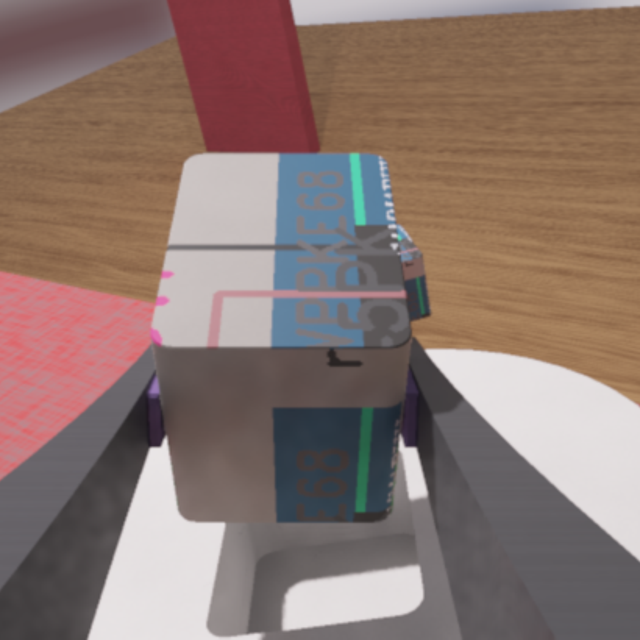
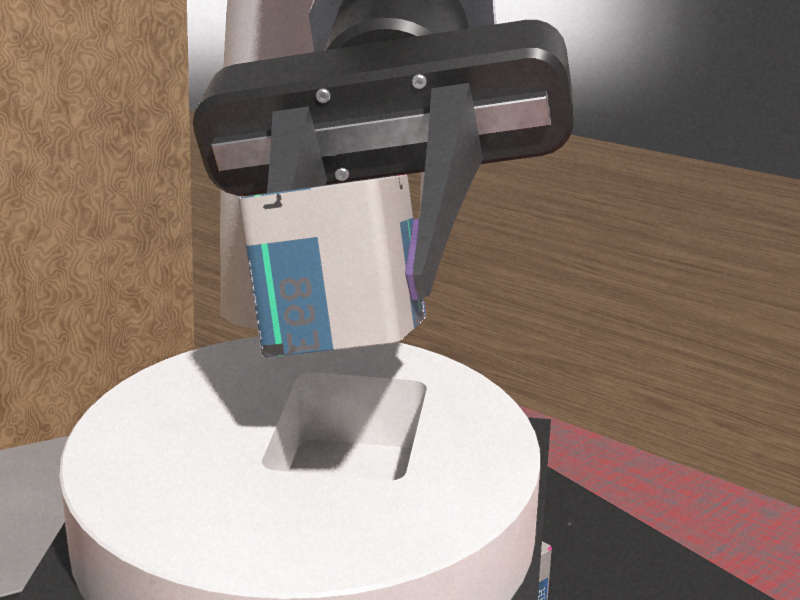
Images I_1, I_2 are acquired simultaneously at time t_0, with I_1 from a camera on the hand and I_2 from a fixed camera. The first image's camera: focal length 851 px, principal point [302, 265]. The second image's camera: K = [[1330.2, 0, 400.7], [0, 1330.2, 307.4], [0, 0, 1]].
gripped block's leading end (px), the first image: [286, 408]
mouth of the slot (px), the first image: [315, 529]
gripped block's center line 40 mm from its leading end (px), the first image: [284, 250]
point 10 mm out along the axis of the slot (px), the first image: [306, 489]
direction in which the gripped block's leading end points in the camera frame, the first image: [0.00, 0.78, 0.63]
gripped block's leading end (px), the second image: [348, 336]
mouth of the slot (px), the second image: [348, 422]
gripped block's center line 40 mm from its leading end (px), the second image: [328, 196]
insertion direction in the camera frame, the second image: [-0.01, 0.89, 0.45]
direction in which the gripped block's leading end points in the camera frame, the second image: [0.13, 0.99, 0.10]
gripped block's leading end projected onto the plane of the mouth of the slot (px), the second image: [348, 423]
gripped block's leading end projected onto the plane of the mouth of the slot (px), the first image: [314, 528]
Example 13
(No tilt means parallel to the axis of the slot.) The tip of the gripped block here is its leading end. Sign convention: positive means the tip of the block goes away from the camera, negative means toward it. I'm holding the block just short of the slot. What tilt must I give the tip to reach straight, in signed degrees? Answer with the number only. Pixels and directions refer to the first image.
-21
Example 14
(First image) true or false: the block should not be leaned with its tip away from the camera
true
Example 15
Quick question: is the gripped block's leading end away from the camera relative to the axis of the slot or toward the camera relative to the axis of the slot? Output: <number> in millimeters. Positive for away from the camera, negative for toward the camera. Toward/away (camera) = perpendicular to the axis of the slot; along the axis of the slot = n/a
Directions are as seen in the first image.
0.3
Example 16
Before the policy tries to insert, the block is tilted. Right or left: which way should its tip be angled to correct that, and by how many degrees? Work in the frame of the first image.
Right, 8 degrees
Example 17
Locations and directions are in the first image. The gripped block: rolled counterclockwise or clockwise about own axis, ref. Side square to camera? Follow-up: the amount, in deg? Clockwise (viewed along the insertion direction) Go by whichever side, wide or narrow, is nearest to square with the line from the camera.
clockwise, 2°
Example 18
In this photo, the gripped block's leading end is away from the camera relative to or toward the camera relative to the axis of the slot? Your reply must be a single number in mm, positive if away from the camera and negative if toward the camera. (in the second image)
-0.4
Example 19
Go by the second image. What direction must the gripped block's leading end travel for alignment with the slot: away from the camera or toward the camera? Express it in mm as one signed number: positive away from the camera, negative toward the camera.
0.4
